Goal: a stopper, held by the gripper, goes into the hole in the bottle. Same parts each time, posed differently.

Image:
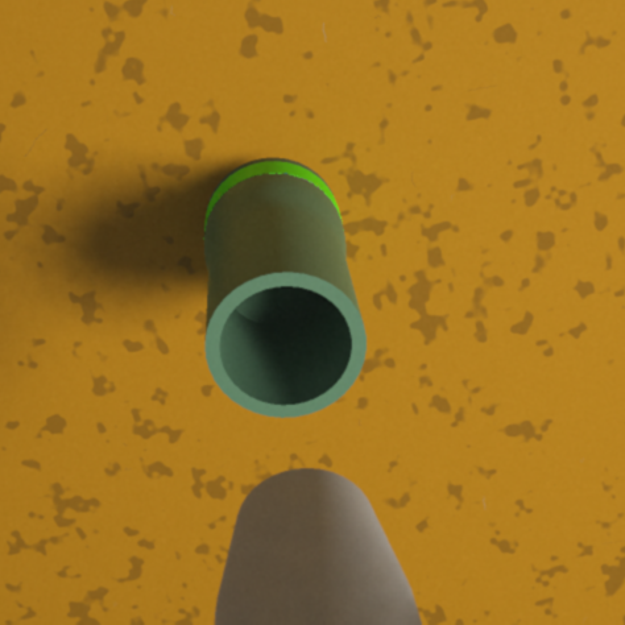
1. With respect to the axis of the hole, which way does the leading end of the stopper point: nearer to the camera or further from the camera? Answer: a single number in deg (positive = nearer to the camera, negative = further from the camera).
0

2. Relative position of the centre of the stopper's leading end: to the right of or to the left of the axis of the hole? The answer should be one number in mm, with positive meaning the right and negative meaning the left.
0

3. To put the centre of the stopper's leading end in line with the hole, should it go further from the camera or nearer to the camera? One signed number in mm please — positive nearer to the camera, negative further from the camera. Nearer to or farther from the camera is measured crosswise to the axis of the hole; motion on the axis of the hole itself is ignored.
0

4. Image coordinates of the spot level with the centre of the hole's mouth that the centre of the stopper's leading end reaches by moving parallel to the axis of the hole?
(285, 347)

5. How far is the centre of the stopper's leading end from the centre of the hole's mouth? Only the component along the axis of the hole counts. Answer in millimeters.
64 mm

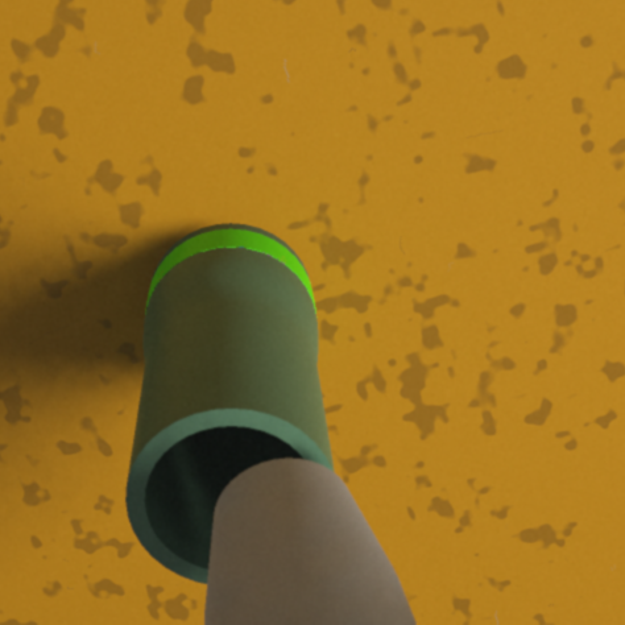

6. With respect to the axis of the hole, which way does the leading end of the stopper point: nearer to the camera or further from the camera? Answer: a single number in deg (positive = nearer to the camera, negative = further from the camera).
4

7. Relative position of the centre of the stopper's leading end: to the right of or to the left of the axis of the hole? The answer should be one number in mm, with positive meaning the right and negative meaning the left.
8

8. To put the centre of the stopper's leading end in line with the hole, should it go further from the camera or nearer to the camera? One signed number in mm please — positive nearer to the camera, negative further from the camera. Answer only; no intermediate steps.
-1

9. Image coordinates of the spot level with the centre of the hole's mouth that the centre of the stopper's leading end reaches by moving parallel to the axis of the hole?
(281, 493)

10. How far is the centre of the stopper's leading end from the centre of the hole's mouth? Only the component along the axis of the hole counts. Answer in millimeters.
6 mm

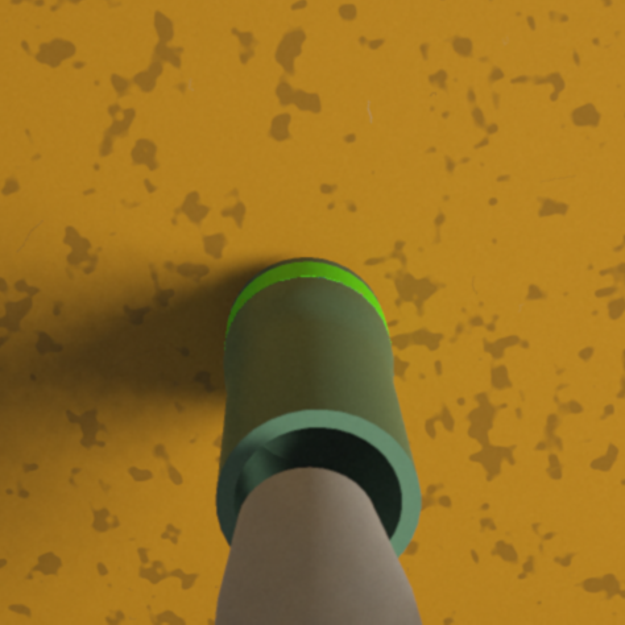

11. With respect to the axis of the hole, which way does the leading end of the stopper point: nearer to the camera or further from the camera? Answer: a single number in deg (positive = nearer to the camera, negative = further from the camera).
5

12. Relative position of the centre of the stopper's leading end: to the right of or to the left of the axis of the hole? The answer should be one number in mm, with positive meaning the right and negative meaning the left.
-2

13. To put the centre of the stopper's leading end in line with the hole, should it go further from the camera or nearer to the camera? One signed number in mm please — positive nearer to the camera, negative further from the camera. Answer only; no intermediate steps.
-2

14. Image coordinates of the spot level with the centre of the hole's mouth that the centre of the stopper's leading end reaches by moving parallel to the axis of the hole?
(305, 491)

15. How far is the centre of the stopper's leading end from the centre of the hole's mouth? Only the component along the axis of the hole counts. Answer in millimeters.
11 mm

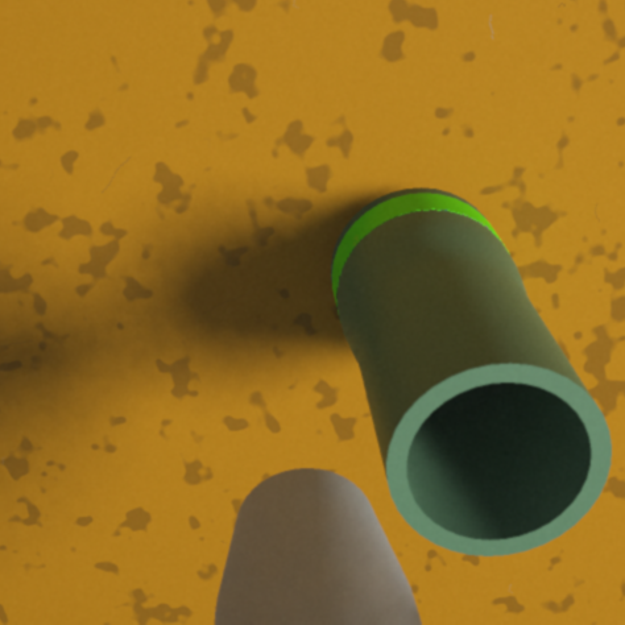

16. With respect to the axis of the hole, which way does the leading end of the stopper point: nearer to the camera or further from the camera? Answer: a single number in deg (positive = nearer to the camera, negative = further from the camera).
0

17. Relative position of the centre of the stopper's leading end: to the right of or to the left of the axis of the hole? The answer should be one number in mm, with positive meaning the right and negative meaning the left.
-31

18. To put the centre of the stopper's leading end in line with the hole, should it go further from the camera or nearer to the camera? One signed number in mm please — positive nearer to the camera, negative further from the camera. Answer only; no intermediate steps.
3

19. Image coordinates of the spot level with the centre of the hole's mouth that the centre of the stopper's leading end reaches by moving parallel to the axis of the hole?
(305, 526)

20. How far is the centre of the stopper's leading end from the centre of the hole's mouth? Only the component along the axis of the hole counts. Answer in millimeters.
0 mm

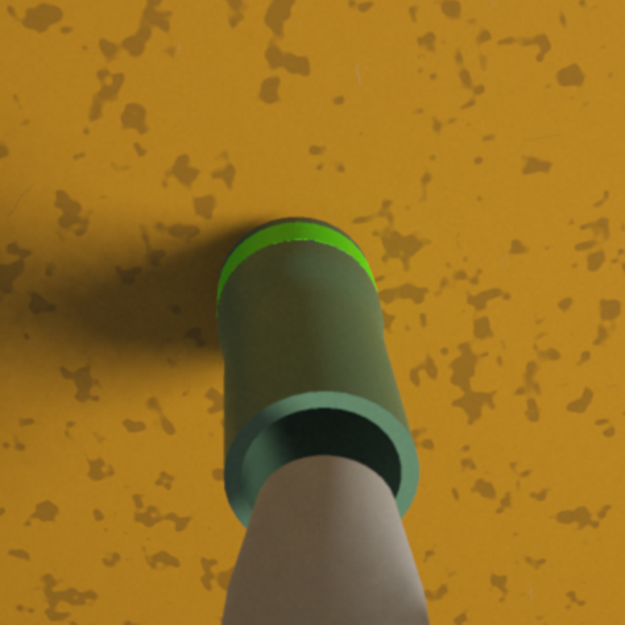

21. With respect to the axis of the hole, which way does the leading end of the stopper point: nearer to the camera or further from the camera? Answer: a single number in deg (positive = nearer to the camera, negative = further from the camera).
3

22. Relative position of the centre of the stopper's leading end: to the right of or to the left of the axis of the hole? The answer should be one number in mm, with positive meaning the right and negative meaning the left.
0

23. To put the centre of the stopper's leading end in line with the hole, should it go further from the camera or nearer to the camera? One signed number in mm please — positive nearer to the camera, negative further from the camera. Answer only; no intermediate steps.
-7

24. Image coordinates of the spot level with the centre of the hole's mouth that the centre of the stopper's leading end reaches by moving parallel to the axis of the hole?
(315, 443)

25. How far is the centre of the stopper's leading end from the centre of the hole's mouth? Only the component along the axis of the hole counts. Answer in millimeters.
19 mm

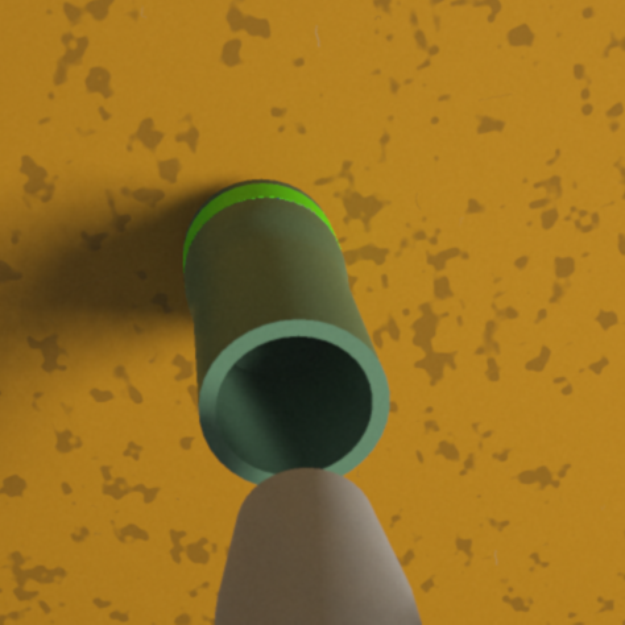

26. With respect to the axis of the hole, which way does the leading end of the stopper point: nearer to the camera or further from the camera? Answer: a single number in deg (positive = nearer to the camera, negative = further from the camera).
0

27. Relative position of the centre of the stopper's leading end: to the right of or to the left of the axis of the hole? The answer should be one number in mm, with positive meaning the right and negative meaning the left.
-2

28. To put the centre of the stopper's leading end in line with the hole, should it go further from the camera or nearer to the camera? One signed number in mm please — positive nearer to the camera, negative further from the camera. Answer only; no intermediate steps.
6

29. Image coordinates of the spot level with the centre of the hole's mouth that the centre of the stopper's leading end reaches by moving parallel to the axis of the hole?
(287, 439)

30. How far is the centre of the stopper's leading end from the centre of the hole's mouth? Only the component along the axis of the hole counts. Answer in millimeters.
27 mm
